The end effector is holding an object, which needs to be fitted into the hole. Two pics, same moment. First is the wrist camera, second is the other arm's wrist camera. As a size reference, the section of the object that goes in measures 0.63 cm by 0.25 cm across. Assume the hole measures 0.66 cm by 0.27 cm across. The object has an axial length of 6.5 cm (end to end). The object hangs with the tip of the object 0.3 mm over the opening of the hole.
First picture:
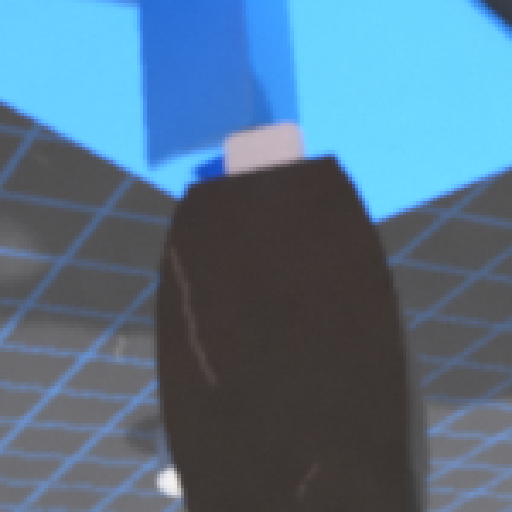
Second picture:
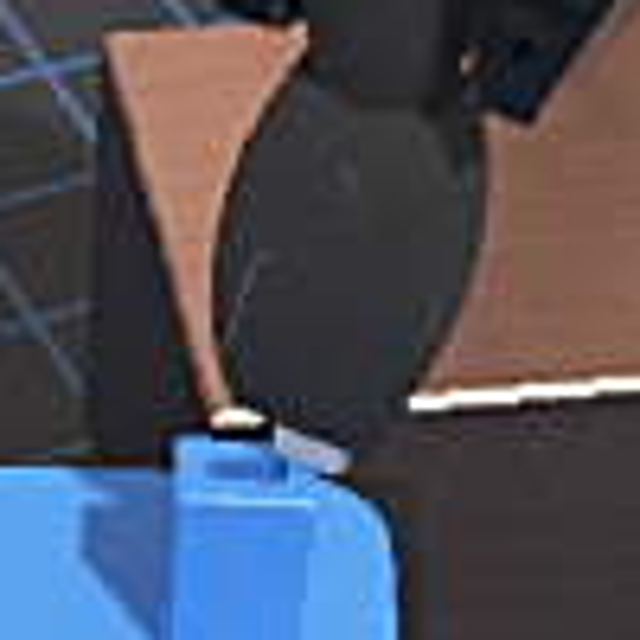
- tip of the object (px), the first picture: x=263, y=136
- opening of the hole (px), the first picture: x=225, y=163
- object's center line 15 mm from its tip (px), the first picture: x=284, y=305
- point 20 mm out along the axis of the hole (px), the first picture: x=243, y=393
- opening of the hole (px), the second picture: x=247, y=469
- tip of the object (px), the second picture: x=310, y=455
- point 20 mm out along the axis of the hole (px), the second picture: x=267, y=275
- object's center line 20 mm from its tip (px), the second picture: x=345, y=259
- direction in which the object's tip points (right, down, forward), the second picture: [-0.12, 0.65, 0.75]
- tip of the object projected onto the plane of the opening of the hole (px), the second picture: x=309, y=458
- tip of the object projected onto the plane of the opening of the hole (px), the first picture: x=262, y=133

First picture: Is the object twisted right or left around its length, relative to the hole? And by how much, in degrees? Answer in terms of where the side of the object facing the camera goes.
right, 24°

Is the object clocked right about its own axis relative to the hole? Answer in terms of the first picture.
yes

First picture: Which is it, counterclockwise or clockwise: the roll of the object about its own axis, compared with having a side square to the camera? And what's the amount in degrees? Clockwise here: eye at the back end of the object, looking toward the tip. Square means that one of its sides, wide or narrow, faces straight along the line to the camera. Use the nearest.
counterclockwise, 9°

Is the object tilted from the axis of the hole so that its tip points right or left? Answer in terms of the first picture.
left

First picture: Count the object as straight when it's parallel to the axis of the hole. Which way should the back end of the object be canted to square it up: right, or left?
It should be canted left.

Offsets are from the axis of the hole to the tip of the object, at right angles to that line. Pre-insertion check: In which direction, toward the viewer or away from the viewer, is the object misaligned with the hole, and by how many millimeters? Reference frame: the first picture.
Toward the viewer, 4.2 mm

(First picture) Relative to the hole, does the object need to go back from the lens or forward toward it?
Back from the lens, 4.2 mm.

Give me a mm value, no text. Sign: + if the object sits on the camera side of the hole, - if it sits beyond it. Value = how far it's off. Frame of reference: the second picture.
-2.1

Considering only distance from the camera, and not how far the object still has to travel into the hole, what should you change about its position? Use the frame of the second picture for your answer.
Move it closer to the camera
